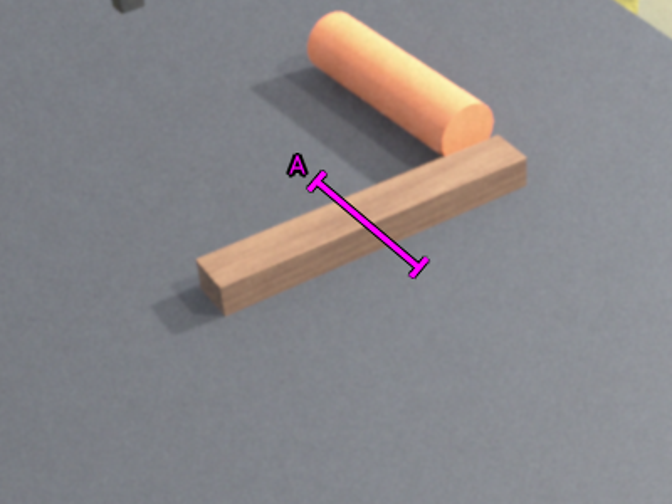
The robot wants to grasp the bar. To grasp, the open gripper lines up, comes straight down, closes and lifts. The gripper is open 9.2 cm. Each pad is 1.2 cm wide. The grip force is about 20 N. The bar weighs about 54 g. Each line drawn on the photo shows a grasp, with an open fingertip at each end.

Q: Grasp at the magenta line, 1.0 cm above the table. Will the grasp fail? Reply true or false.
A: false
